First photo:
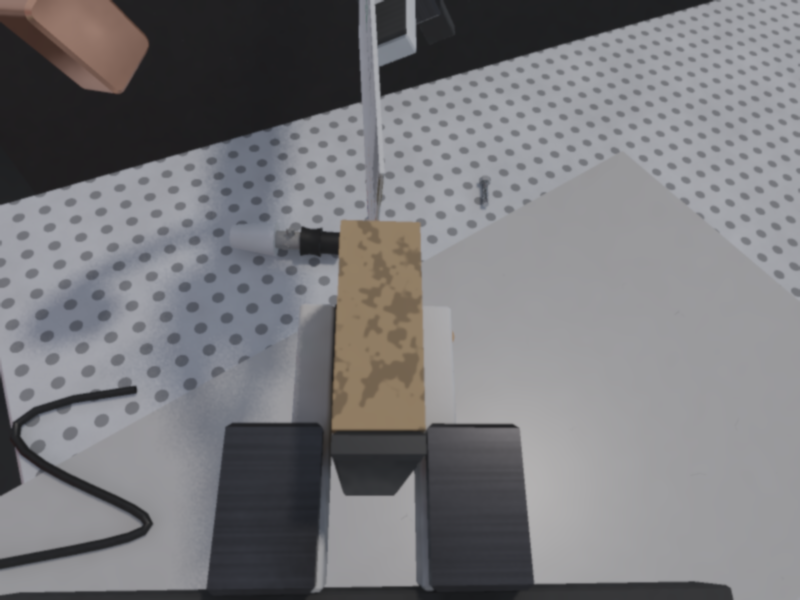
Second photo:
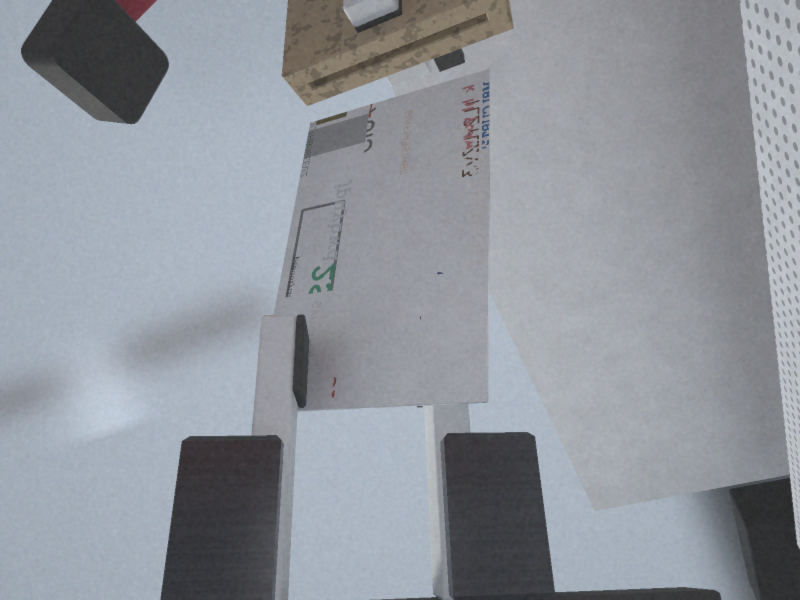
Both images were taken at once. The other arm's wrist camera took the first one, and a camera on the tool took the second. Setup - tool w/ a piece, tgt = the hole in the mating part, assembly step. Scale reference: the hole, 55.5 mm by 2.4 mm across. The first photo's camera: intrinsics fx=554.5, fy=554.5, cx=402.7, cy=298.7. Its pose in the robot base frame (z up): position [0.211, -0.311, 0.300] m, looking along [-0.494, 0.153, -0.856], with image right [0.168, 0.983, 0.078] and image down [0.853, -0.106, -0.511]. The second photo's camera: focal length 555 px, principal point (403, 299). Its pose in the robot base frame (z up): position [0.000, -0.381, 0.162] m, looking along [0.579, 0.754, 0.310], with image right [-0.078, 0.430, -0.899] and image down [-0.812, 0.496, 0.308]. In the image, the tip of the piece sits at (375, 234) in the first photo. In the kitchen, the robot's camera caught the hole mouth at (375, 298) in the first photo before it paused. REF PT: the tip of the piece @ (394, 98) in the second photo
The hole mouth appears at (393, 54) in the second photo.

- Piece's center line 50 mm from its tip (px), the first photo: (367, 63)
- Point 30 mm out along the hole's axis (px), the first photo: (376, 187)
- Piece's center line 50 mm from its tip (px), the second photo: (377, 256)
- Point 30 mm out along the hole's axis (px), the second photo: (395, 136)
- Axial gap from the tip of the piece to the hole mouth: 16.5 mm
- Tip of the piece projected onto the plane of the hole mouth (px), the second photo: (392, 54)
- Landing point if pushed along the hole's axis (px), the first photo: (375, 298)
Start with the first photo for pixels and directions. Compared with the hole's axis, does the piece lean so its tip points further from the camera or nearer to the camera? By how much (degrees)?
Further, 5 degrees
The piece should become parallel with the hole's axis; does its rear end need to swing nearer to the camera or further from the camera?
Further
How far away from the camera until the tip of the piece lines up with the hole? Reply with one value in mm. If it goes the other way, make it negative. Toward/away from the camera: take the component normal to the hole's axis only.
0.1
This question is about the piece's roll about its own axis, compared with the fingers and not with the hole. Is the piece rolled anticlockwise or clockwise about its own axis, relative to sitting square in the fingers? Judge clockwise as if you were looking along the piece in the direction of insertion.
Anticlockwise
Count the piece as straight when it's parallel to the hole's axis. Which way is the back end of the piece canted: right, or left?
It's canted left.
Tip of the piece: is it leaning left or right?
Right.
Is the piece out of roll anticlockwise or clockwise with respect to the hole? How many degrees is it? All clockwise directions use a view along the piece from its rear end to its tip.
Anticlockwise, 1 degree
